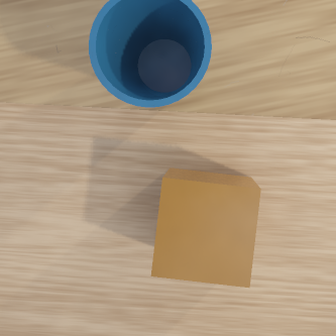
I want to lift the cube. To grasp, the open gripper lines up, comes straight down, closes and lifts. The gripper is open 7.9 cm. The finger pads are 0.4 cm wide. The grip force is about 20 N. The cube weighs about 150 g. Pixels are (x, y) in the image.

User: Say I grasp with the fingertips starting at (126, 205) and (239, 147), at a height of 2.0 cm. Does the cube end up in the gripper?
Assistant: No.
